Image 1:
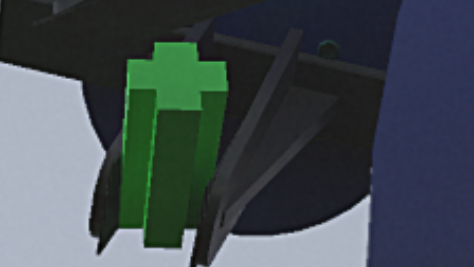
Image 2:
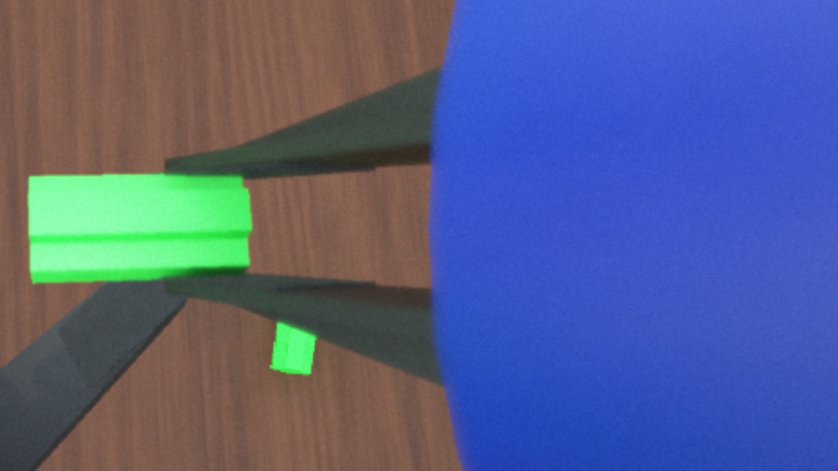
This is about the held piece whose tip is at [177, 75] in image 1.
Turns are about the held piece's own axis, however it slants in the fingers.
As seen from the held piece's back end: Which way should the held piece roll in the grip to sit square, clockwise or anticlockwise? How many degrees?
Anticlockwise, 18 degrees
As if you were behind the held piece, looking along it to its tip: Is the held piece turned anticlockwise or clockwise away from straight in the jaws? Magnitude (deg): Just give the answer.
Clockwise, 18 degrees
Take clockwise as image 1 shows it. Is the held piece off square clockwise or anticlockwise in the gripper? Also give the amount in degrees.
Anticlockwise, 18 degrees
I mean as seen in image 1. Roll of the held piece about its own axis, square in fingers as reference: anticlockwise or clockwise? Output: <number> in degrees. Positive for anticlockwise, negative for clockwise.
+18
